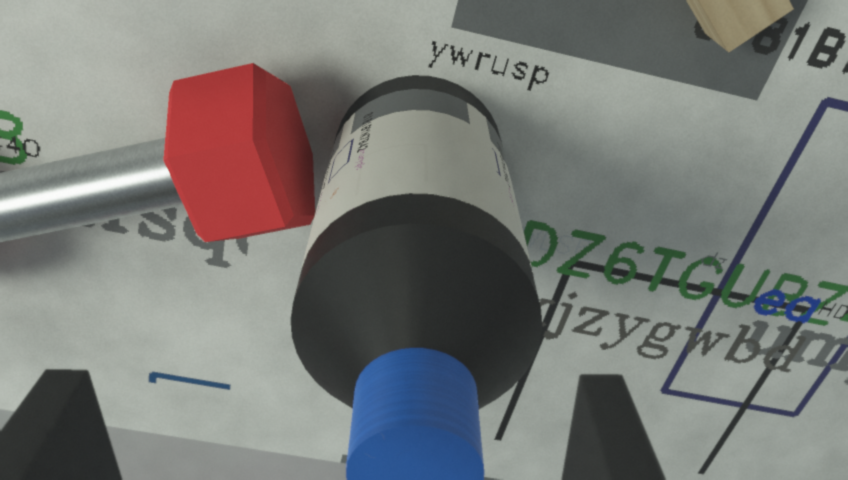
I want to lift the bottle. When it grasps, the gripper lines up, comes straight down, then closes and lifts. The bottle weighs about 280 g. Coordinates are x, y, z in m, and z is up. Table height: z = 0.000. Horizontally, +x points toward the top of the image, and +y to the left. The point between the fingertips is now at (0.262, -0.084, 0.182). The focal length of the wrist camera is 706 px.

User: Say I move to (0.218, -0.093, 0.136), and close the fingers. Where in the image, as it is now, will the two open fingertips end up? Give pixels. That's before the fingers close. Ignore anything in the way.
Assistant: (275, 417) and (553, 420)

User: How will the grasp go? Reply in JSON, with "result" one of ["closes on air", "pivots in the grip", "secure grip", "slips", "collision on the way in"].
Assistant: {"result": "secure grip"}

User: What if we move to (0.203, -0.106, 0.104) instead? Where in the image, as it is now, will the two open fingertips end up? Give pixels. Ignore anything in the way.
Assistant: (350, 370) and (576, 372)

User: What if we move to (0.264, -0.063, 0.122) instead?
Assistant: (112, 205) and (413, 208)

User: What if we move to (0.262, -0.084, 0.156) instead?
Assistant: (166, 313) and (541, 317)
